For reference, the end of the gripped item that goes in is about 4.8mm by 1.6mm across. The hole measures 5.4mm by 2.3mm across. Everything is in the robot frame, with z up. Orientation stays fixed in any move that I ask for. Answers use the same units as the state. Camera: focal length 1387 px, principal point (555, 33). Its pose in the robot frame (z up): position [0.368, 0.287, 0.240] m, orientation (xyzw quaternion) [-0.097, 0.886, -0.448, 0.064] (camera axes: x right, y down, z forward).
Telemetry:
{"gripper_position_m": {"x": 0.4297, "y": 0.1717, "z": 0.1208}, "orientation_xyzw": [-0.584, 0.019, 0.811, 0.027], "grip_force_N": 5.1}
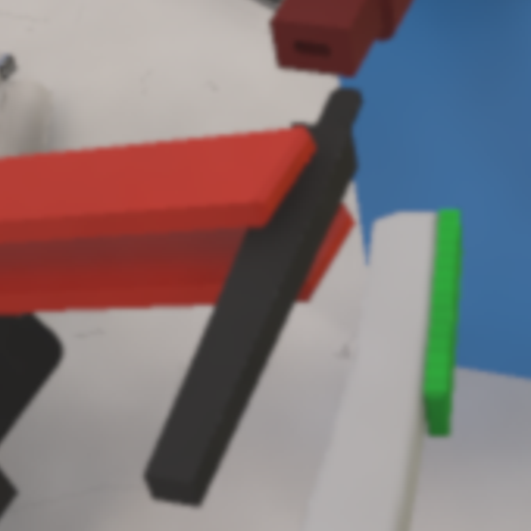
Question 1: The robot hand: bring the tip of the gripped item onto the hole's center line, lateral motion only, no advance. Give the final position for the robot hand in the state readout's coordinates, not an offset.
{"x": 0.4358, "y": 0.1717, "z": 0.1249}
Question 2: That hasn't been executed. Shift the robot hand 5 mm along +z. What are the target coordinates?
{"x": 0.4297, "y": 0.1717, "z": 0.1258}
